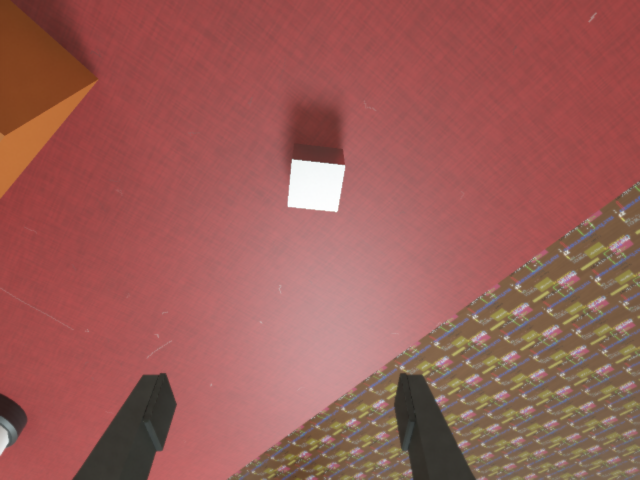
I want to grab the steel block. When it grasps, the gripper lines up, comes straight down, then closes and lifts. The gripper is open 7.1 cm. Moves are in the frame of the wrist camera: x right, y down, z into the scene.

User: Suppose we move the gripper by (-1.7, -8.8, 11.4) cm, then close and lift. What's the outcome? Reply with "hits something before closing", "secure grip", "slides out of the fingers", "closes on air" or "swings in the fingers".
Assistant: hits something before closing

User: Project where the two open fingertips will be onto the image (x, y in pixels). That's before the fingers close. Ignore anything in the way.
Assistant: (213, 171) and (332, 171)

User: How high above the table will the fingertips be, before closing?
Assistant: 0.8 cm

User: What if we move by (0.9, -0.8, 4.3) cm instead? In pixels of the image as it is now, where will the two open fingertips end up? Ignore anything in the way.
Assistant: (229, 333) and (397, 333)

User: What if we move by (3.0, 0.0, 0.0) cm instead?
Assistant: (268, 388) and (491, 388)

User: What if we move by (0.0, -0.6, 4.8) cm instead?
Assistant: (212, 334) and (375, 334)
